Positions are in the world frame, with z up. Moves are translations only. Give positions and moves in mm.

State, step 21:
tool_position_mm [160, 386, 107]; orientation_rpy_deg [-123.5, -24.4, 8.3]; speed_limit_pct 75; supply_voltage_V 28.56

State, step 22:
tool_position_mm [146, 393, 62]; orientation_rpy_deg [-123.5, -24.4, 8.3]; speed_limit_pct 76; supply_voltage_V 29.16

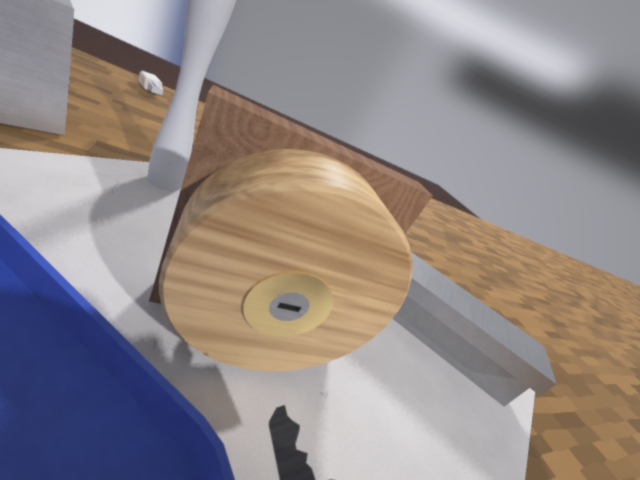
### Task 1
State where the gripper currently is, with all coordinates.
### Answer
[146, 393, 62]
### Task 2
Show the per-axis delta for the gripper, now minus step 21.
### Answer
[-14, 7, -45]
